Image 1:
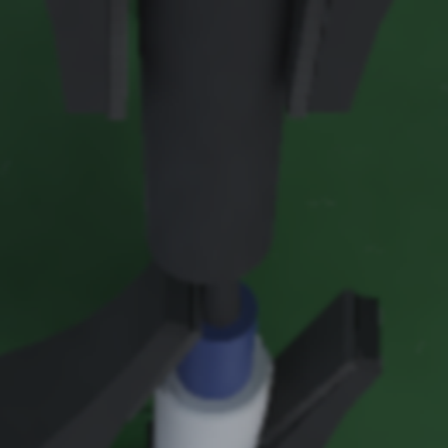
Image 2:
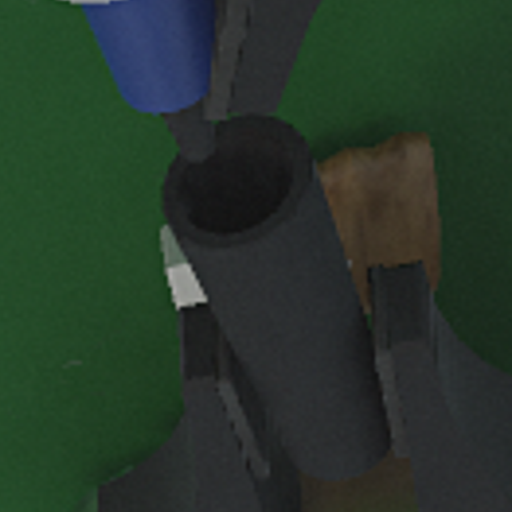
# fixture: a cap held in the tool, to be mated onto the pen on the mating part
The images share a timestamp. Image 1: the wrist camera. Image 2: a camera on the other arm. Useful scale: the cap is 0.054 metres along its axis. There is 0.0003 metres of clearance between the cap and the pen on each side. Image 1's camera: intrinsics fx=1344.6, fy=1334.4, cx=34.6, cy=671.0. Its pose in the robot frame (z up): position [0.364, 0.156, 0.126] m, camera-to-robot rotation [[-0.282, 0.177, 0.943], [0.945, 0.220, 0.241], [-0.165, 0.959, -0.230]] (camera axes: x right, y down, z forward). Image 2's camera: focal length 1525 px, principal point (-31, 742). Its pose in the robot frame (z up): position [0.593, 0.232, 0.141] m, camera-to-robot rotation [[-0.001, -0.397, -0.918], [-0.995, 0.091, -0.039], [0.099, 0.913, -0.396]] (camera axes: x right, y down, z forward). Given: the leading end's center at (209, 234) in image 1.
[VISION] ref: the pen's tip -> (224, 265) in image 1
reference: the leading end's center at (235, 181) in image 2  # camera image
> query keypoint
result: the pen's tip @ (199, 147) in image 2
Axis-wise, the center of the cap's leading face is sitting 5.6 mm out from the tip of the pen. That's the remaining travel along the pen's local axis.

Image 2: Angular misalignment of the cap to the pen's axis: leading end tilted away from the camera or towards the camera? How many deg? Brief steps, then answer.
Leading end at (235, 181)
50 mm back along its center line: (334, 414)
If it were straight, that would be at (323, 456)
The difference has a component of 34.0 px away from the camera
At about 7.22 px/mm, that's 34.0 / 7.22 = 4.7 mm
Its rear end leans asin(4.7 / 50) = 5° that way, so its leading end points towards the camera
Answer: 5 degrees towards
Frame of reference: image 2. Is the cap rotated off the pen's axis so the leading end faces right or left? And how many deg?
3 degrees left
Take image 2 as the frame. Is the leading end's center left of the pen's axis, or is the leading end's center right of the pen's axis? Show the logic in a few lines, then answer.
Leading end at (235, 181), pen at (199, 147)
Gap along the axis ≈ 5.6 mm
Pushed straight on, it lands at (221, 138)
Its miss has a component of 23.7 px right
Scale that way ≈ 12.1 px/mm
Offset = 23.7 / 12.1 = 2.0 mm
Answer: Right
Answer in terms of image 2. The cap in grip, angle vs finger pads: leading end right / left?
Left
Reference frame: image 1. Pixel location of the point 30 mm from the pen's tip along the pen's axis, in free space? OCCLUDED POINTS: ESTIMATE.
(243, 86)
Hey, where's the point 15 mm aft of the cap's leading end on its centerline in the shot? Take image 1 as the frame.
(212, 134)
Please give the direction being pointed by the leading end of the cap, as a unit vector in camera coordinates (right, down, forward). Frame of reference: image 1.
[0.11, 0.35, 0.93]
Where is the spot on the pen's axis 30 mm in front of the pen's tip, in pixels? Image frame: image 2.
(265, 340)
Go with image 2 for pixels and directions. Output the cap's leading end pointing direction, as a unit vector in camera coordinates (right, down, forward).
[-0.39, -0.23, -0.89]
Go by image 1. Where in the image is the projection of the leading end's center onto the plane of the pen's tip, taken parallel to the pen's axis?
(207, 262)
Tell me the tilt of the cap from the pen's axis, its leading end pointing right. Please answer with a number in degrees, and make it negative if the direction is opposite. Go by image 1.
2
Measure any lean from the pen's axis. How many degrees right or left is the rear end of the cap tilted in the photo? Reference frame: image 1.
2° left.
